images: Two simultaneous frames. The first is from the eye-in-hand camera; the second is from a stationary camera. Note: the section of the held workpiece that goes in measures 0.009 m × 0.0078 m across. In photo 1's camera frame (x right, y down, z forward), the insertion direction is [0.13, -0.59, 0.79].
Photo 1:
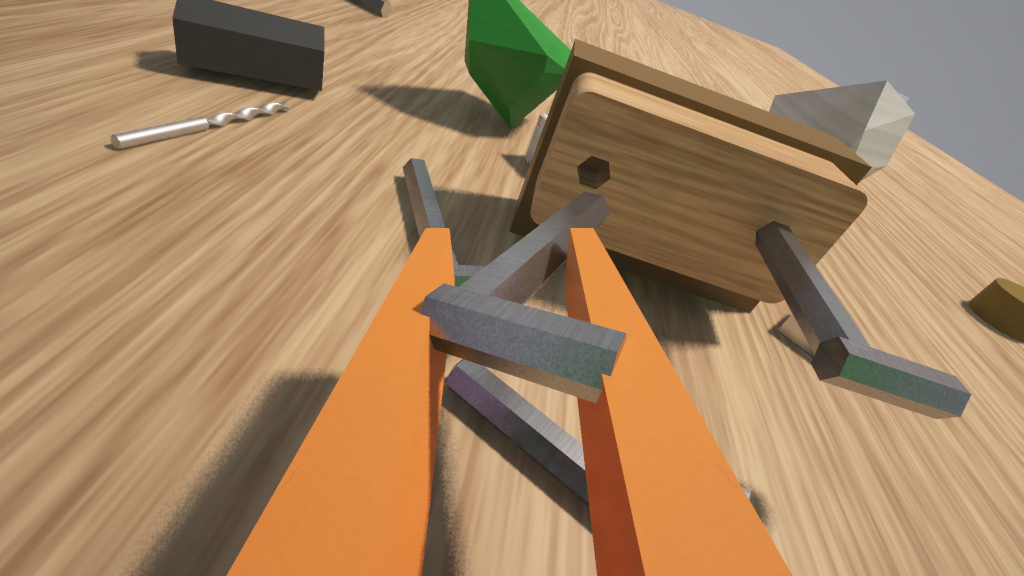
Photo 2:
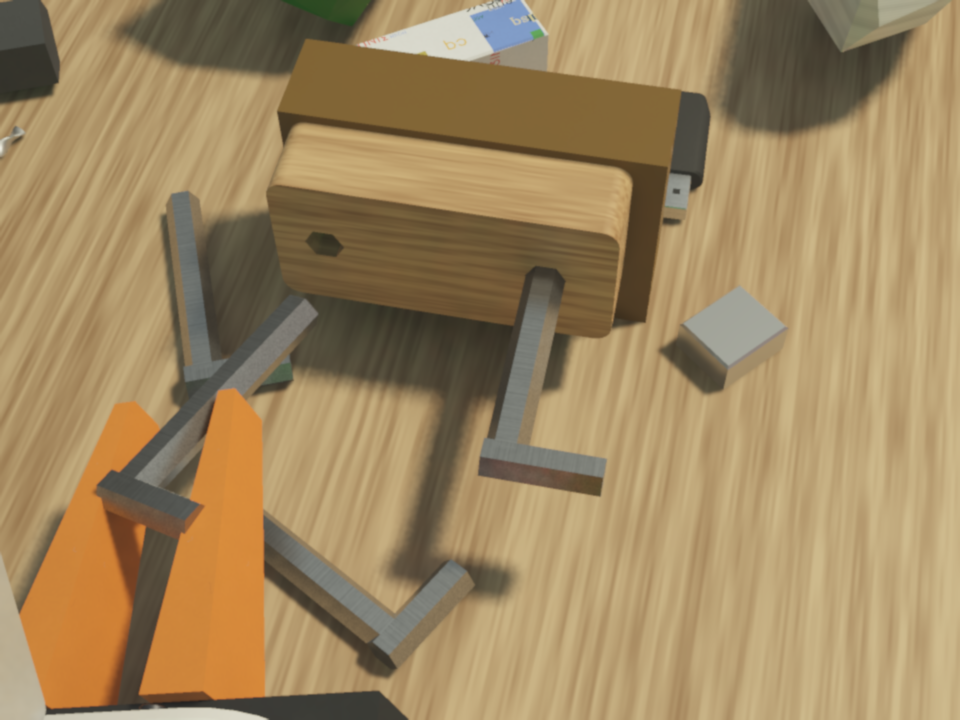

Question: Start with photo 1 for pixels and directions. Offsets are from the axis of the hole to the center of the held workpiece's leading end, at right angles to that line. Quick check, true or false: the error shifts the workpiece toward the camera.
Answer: False
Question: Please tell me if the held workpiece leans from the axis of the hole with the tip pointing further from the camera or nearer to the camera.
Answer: Further
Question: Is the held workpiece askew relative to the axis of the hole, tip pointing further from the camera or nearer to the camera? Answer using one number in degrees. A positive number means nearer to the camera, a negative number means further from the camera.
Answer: -13
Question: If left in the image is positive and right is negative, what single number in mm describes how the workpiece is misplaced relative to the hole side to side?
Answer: +1 mm
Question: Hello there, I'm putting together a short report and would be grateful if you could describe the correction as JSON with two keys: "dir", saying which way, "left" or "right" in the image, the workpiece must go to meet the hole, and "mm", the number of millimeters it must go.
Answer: {"dir": "right", "mm": 1}
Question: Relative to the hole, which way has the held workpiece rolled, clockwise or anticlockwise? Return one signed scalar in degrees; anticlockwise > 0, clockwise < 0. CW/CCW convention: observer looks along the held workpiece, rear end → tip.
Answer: 17
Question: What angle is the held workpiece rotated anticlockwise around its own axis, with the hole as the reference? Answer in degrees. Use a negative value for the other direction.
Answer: 17
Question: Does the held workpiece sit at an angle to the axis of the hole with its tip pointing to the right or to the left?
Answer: Right
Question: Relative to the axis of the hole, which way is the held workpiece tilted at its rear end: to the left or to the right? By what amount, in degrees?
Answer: Left, 17°
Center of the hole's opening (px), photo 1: (593, 172)
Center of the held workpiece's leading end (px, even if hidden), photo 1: (592, 209)
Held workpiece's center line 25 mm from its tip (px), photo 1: (553, 243)
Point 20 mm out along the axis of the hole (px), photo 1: (594, 208)
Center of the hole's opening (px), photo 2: (324, 244)
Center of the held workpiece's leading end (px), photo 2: (304, 308)
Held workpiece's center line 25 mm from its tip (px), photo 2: (233, 383)
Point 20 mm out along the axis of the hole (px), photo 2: (300, 313)
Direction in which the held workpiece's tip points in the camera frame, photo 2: [0.53, -0.65, 0.54]
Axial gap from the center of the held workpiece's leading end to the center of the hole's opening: 17 mm
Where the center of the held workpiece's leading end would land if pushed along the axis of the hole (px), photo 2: (325, 249)
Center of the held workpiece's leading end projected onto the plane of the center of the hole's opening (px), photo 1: (591, 178)
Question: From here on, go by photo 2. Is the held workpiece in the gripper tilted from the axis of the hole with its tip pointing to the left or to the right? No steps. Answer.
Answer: Right
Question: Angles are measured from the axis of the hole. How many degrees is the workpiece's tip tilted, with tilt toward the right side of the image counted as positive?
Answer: 21°
